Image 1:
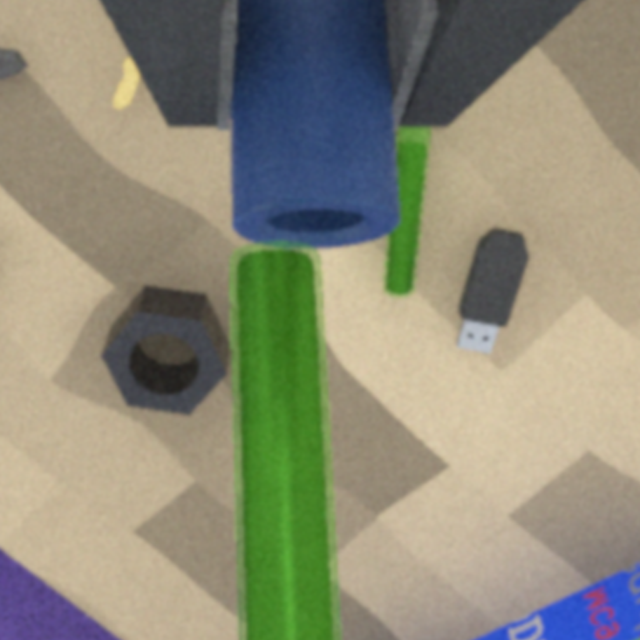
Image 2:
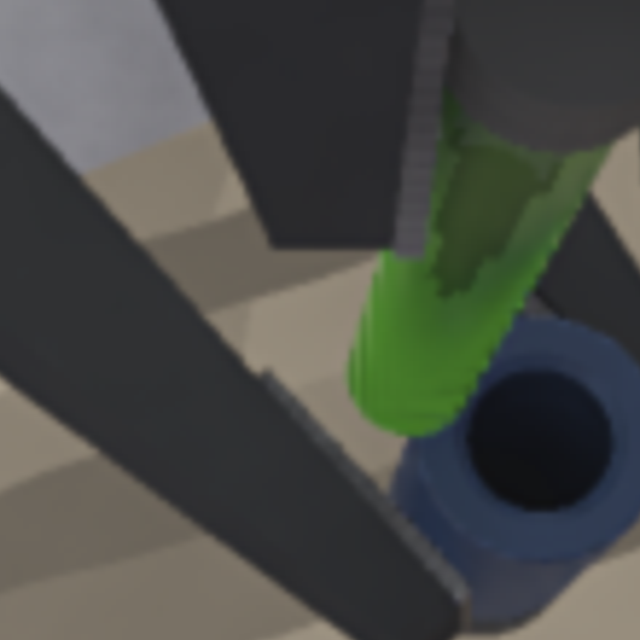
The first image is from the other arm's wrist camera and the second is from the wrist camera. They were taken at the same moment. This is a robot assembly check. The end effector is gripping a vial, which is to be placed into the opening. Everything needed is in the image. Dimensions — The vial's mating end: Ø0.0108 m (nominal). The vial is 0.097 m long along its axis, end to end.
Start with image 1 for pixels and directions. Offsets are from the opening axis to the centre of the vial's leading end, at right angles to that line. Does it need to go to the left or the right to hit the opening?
right

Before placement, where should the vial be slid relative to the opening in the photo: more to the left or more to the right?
It should be slid more to the right.

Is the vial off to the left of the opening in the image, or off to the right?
It's off to the left.

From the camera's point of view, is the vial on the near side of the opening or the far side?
The near side.

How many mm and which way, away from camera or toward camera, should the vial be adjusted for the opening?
11.5 mm away from the camera.

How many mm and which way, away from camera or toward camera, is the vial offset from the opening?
11.5 mm toward the camera.
